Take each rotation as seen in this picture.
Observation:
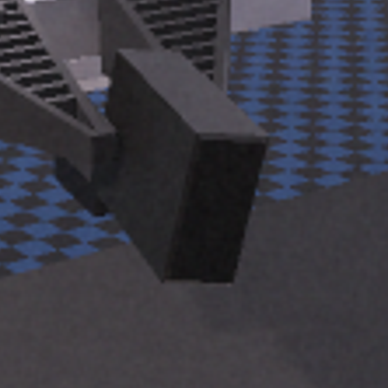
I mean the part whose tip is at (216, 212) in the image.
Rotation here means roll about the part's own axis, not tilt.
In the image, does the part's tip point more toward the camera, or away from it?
toward
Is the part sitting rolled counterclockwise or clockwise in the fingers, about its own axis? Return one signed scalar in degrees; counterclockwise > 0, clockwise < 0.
-14
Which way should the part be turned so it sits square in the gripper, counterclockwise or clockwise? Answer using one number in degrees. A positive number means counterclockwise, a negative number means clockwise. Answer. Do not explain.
14
